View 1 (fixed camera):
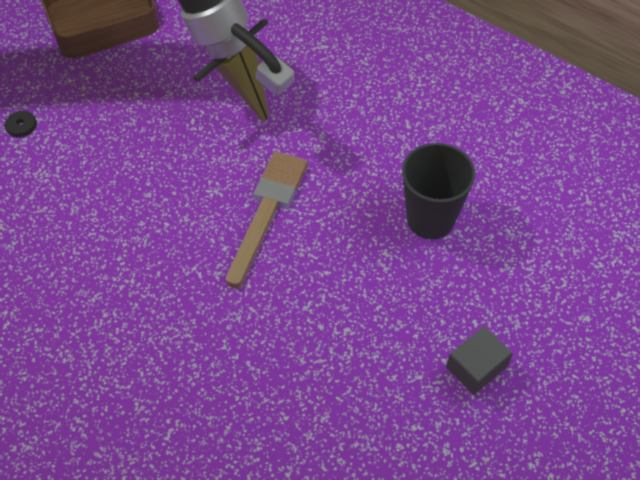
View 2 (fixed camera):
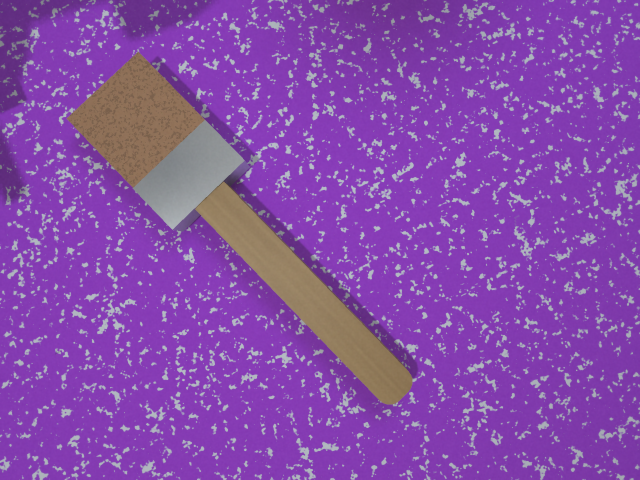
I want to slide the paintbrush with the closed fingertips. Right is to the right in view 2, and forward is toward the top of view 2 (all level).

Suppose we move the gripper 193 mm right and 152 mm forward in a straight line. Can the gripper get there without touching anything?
No.
